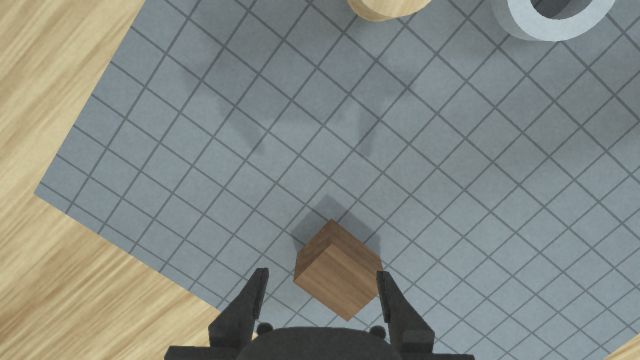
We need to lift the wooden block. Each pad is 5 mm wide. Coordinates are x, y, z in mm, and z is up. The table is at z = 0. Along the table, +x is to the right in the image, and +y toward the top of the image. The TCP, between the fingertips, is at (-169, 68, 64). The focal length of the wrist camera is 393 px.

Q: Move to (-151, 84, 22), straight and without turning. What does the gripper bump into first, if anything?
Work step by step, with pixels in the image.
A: Path of the gripper's tip: (322, 273) to (357, 203)
Height above the table: 64 mm to 22 mm
Nothing is in the way.
Answer: Nothing

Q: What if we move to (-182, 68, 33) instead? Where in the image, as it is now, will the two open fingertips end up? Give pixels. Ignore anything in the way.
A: (251, 237) and (343, 240)

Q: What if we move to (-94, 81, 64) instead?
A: (439, 248) and (550, 251)

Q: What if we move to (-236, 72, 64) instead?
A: (118, 263) and (225, 266)
